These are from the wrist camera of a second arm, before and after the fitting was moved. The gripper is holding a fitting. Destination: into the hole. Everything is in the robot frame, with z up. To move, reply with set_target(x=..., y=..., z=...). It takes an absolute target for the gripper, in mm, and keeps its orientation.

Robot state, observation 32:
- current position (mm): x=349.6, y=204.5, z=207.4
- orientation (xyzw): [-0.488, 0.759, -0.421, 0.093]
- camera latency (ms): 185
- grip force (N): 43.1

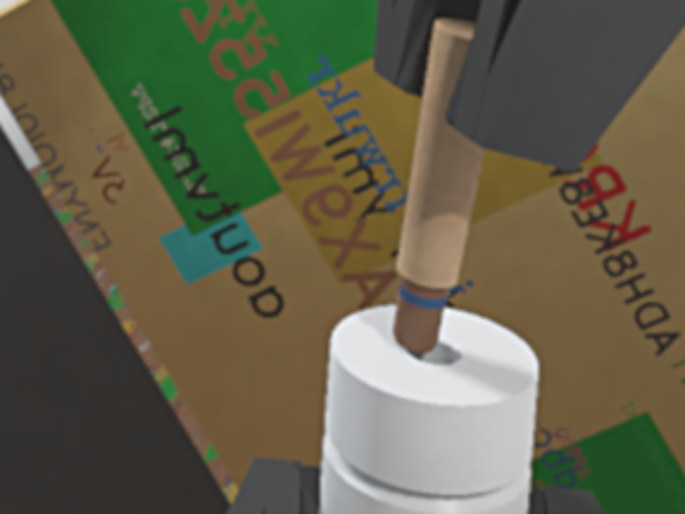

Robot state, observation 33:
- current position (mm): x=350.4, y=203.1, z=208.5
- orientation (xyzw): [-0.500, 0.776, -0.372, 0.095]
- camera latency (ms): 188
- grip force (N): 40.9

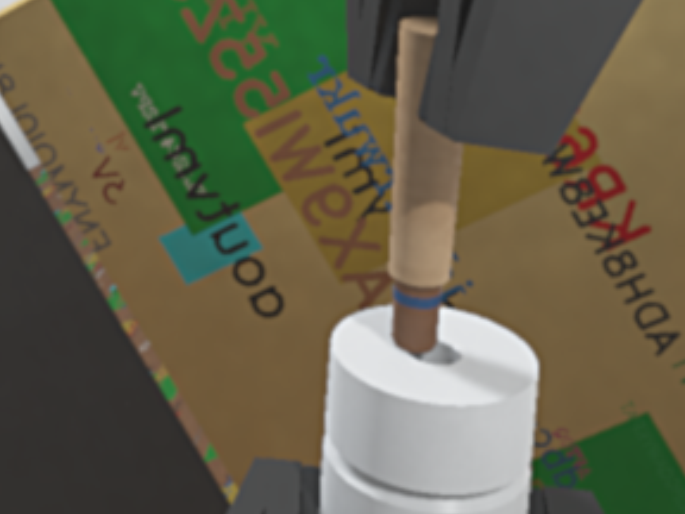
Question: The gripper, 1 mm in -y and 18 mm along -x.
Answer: set_target(x=332.4, y=202.1, z=208.5)

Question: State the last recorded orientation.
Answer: [-0.500, 0.776, -0.372, 0.095]
